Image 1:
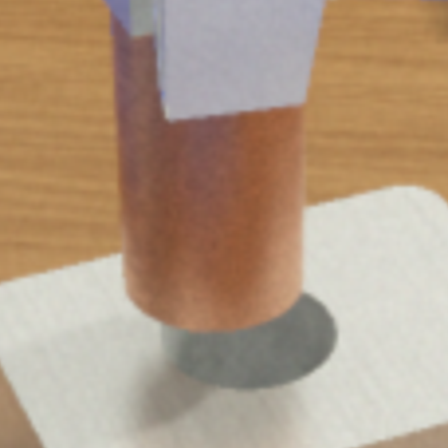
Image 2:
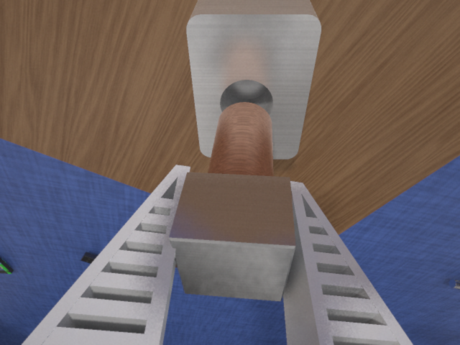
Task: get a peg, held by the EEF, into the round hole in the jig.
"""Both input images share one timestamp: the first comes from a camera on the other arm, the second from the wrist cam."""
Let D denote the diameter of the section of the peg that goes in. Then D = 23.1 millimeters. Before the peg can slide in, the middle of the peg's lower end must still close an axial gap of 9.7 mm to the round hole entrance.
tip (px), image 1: (213, 278)
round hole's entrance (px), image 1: (248, 333)
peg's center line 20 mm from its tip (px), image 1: (210, 141)
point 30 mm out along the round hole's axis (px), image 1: (246, 136)
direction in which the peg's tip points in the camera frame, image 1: [0.00, 0.76, 0.65]
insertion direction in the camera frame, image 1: [0.00, 0.74, 0.67]
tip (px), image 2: (244, 126)
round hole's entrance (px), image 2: (246, 104)
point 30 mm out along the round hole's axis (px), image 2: (245, 148)
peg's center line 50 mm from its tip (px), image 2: (236, 220)
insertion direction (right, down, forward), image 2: [0.05, -0.70, 0.71]
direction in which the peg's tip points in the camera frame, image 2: [0.09, -0.69, 0.72]
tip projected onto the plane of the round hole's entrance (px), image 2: (245, 113)
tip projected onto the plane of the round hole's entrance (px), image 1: (215, 339)
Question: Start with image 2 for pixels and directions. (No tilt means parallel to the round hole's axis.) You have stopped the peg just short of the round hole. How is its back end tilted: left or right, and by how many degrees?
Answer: Left, 2°
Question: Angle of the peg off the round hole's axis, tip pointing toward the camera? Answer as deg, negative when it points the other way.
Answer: -1
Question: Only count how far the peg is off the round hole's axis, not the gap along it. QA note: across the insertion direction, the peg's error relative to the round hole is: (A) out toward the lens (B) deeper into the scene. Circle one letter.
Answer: B
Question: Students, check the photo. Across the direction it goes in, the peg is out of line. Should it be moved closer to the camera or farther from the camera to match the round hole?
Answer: Closer
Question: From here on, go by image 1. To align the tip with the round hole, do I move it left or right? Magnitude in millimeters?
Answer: right, 4.4 mm
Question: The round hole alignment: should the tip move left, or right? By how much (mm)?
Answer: right, 4.4 mm
